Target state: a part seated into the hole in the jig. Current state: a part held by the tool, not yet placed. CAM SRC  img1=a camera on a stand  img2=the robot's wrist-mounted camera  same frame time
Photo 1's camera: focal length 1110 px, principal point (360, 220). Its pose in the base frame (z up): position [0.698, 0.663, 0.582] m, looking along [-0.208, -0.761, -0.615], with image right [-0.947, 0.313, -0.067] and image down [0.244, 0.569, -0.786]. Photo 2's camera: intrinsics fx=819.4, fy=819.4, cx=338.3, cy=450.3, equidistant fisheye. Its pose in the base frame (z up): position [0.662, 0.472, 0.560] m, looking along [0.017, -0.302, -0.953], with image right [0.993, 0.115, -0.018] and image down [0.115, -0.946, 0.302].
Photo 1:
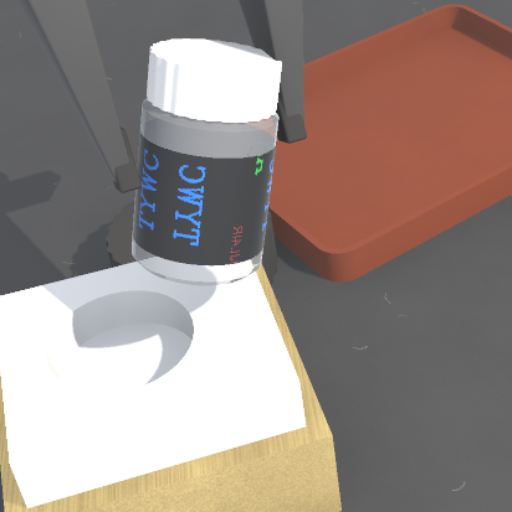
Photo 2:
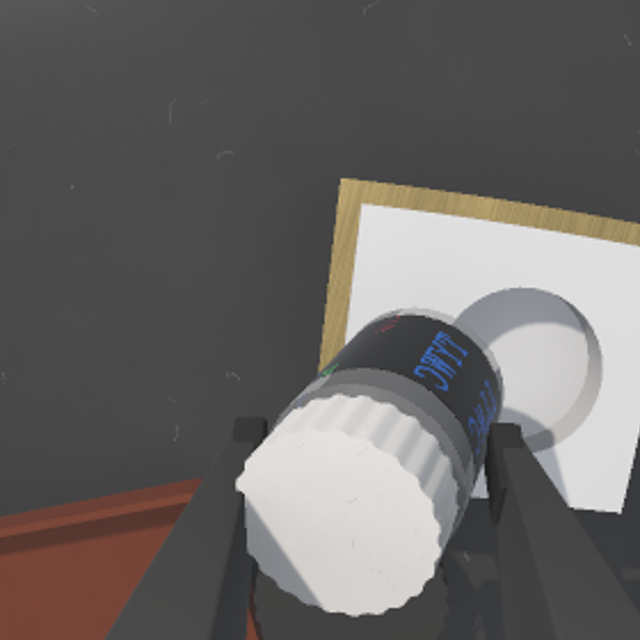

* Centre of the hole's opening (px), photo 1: (120, 339)
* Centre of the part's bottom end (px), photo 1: (196, 260)
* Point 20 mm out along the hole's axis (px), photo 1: (104, 282)
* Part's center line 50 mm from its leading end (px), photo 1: (214, 74)
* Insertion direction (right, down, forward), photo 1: [0.07, 0.79, 0.62]
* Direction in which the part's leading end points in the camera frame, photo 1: [-0.14, 0.92, 0.36]
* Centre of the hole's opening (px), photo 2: (521, 372)
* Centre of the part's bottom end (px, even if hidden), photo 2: (423, 384)
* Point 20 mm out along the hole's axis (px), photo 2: (540, 393)
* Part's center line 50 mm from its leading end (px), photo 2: (344, 511)
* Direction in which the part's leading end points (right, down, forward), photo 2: [0.32, -0.45, 0.83]
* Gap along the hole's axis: 18.2 mm
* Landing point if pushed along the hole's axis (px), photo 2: (416, 366)
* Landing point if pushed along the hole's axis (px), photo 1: (207, 312)
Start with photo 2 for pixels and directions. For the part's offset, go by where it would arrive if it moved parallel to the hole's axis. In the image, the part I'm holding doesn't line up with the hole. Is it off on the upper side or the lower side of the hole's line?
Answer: upper
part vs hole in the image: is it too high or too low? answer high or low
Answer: high
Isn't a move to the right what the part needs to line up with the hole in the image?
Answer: Yes
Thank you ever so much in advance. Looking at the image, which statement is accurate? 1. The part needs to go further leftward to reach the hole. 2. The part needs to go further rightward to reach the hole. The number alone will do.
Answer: 2
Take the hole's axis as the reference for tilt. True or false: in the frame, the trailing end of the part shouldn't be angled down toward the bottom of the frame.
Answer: True
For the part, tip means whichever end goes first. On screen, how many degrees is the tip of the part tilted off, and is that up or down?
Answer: 10.0°, up
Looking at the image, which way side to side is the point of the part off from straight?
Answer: Right
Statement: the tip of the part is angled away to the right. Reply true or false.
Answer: true
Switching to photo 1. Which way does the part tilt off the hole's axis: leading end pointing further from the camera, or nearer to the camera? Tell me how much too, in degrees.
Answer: Nearer, 12.8°
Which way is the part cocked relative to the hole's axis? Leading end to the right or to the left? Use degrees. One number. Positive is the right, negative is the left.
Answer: -16.2
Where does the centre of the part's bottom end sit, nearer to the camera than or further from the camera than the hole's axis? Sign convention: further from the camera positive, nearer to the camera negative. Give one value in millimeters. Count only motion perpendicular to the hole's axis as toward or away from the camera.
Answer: 2.1
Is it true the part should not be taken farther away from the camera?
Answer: Yes
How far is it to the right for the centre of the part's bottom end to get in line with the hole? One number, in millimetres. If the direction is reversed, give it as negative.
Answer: -23.7
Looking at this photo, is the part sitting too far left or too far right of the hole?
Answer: It's sitting too far right.
